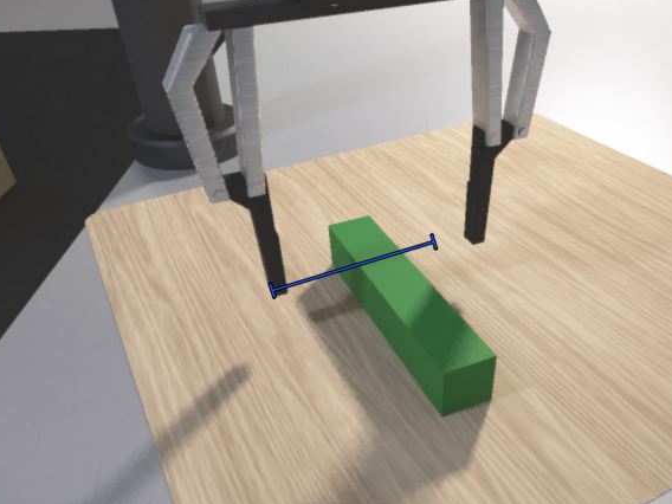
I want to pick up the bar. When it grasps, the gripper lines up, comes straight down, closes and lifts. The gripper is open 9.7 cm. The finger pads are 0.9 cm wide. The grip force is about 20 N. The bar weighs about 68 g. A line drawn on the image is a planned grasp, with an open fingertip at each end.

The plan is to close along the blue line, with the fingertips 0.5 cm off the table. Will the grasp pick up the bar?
Yes.
